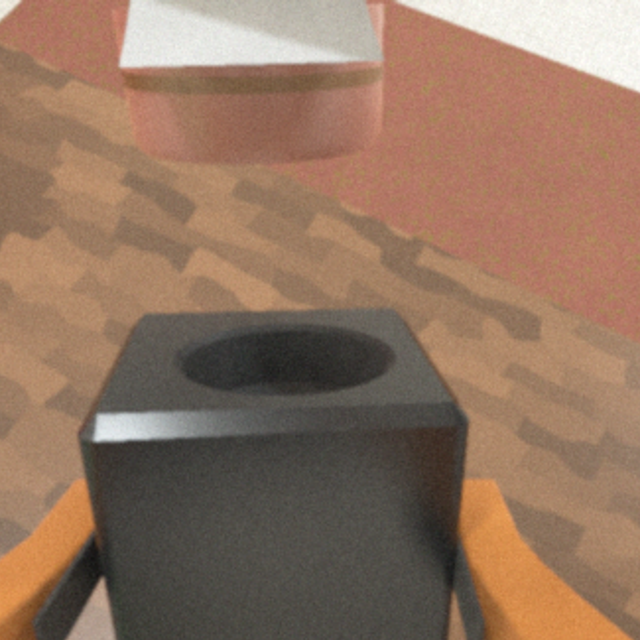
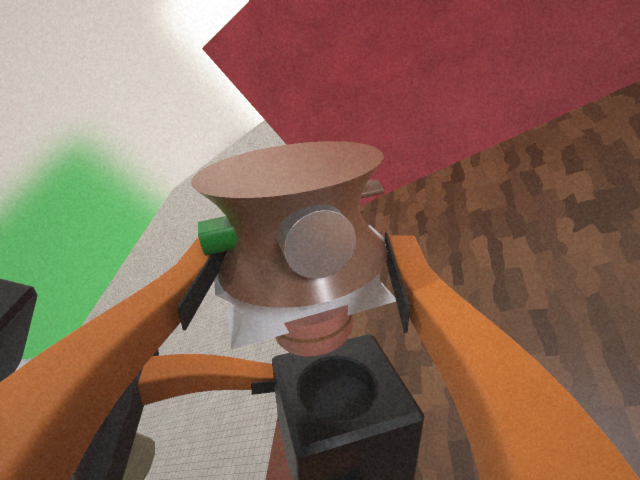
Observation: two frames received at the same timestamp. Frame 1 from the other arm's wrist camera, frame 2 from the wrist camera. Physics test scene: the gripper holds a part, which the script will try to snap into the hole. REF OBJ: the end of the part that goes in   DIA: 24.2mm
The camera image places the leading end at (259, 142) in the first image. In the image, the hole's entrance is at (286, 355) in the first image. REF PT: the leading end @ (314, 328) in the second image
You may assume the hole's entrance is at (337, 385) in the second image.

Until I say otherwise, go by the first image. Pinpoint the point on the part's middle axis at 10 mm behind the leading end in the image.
(250, 24)

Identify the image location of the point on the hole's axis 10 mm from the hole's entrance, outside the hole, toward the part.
(283, 273)

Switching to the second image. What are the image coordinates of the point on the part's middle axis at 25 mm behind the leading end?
(302, 257)

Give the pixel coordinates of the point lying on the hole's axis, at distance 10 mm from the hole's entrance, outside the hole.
(337, 363)

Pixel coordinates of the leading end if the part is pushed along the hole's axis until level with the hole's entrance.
(316, 385)

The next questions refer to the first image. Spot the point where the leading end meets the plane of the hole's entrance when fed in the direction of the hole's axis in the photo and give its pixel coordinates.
(270, 374)

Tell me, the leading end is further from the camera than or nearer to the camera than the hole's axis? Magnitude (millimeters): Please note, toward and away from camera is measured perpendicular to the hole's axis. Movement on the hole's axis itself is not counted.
6.9 mm nearer

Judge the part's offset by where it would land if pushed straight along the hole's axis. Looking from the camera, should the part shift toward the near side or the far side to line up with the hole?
Far side

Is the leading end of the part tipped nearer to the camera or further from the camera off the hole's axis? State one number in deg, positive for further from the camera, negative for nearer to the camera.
5

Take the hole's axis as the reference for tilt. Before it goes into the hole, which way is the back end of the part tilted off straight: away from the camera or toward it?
The back end is tilted 5° toward the camera.

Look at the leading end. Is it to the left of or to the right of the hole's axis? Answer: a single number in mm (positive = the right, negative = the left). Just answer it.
-2.0

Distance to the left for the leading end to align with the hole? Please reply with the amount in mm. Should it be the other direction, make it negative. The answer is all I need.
-2.0

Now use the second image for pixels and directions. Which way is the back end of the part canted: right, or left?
It's canted left.

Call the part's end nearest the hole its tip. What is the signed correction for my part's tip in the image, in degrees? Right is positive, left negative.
-6°
